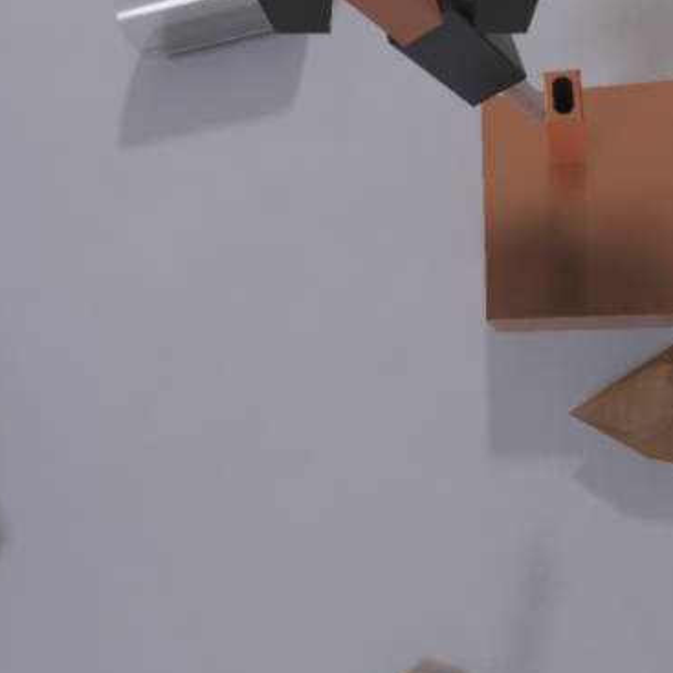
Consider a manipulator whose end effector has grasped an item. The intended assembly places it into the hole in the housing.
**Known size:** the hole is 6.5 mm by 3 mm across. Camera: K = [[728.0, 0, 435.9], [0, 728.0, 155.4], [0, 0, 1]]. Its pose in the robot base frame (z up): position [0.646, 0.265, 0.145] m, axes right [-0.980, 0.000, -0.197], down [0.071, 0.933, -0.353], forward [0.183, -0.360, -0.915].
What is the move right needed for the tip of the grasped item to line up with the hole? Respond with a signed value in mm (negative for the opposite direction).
4
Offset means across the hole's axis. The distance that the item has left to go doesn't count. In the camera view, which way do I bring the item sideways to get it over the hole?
To the right
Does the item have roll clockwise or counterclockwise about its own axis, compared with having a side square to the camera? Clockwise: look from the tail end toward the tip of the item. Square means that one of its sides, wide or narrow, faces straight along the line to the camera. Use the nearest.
Clockwise
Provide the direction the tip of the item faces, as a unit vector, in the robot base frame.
[-0.33, -0.01, -0.94]
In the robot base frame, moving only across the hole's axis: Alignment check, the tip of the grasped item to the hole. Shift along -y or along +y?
-y
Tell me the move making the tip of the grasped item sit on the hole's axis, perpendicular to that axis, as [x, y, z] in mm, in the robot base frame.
[-3.9, -5.8, 0.0]
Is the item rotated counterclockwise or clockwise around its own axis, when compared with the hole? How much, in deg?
Counterclockwise, 16°
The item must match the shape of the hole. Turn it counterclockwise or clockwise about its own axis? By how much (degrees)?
Clockwise, 16°
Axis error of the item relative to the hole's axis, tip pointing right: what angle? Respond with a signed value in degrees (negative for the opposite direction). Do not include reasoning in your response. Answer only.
19
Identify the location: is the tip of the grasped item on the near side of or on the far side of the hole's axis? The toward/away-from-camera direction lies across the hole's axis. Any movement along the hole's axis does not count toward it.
Near side
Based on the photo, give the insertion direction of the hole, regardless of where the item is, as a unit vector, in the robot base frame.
[0.00, 0.00, -1.00]
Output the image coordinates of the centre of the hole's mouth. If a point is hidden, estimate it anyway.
(563, 95)
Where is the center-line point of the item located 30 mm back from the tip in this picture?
(436, 16)
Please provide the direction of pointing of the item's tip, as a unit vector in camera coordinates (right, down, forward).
[0.51, 0.30, 0.81]
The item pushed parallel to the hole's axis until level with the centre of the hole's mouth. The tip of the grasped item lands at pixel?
(541, 129)
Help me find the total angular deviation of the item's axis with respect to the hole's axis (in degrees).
19°
